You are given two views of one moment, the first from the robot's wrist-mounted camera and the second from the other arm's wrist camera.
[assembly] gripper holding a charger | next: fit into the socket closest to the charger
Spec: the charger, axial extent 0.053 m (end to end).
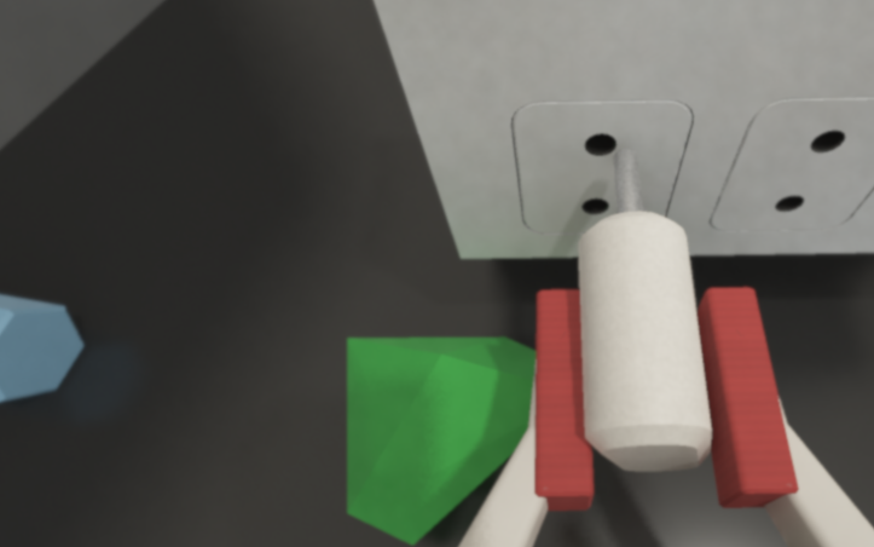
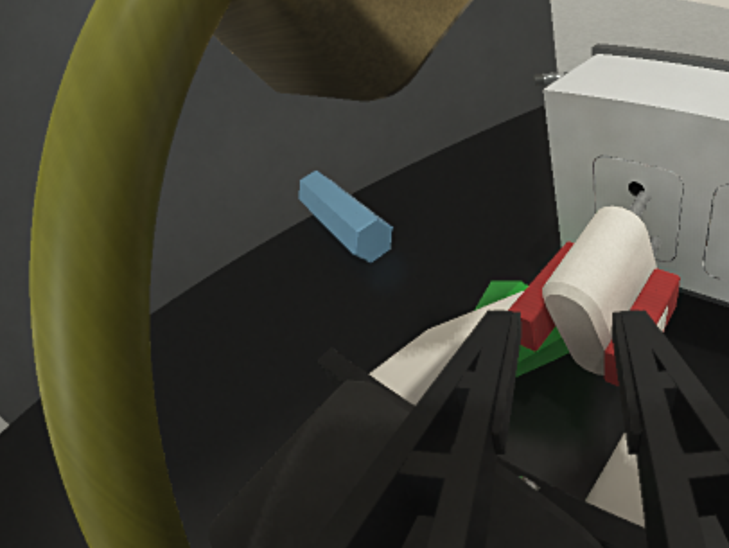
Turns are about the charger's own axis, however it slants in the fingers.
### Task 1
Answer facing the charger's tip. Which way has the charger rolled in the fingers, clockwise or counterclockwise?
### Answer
clockwise
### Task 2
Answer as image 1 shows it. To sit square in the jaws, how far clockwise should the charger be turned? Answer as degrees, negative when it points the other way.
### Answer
+13.6
